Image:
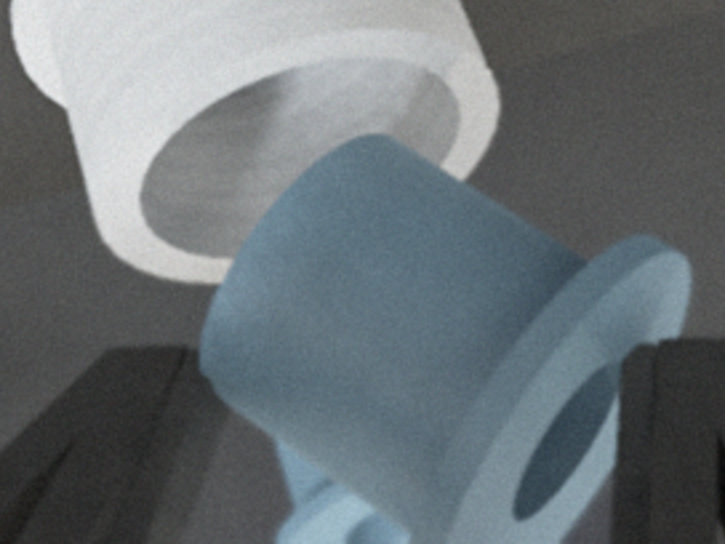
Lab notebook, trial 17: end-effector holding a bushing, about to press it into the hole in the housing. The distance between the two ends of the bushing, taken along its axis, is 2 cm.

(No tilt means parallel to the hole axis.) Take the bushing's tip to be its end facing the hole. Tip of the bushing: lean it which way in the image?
Right
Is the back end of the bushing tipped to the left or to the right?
right
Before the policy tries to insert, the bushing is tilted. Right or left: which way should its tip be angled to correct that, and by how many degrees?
Right, 32 degrees
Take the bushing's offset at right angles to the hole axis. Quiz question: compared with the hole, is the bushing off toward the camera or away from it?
Away from it
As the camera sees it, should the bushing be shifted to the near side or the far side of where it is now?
the near side
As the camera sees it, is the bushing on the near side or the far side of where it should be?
the far side
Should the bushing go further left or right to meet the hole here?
right
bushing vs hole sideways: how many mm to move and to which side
2 mm, right
